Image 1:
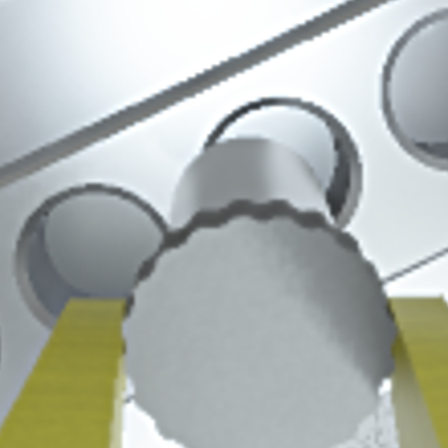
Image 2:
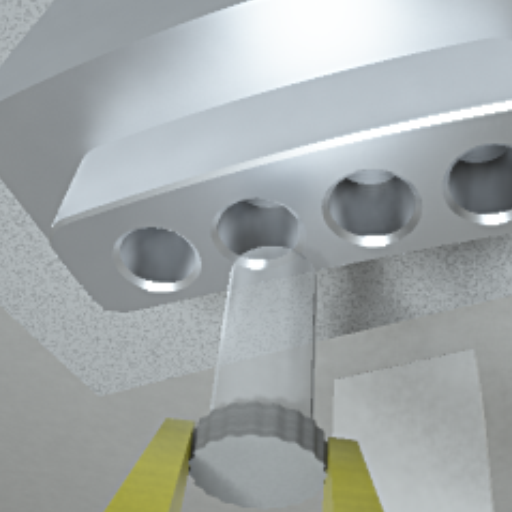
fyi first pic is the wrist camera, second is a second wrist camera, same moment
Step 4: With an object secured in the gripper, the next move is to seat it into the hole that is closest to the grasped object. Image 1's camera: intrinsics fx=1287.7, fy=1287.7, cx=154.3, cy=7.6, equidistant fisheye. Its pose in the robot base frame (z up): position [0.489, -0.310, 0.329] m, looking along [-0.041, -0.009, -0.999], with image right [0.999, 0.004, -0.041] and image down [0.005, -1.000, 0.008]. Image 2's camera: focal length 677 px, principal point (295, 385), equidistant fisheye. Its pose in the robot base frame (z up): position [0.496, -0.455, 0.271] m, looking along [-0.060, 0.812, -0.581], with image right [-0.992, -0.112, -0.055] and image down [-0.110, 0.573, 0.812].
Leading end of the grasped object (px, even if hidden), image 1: (248, 210)
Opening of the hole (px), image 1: (279, 179)
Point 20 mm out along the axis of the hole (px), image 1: (287, 200)
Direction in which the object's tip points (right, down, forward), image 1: [0.05, -0.08, 1.00]
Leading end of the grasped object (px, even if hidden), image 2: (273, 277)
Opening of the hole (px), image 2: (258, 235)
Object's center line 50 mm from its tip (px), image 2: (259, 450)
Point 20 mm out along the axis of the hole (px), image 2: (250, 290)
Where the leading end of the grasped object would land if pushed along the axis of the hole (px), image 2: (278, 232)
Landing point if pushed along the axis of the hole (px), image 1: (244, 191)

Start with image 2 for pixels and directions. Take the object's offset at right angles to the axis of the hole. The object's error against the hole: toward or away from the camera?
Toward

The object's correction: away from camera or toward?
Away from the camera.

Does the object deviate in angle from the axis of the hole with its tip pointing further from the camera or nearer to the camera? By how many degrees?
Further, 4 deg

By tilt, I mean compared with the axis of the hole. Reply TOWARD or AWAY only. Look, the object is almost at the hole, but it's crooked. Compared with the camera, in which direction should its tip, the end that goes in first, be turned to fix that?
TOWARD
